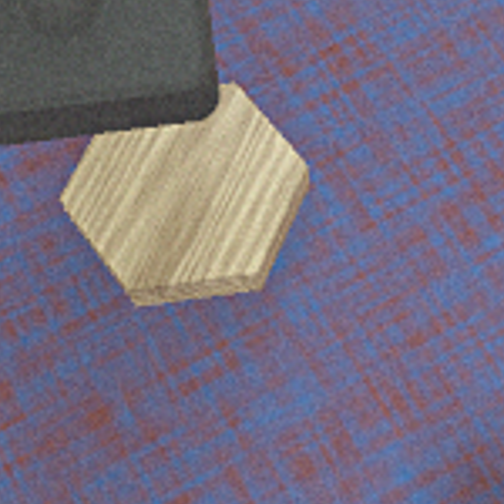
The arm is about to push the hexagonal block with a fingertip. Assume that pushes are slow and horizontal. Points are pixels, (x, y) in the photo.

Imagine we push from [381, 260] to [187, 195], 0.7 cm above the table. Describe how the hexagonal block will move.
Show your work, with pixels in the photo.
In the photo, it goes mostly left.
The center of mass is at [187, 192].
The push's line passes through the center of mass.
Pushing left, through the center of mass, slides it with almost no turn.
Answer: It slides along with almost no turn.
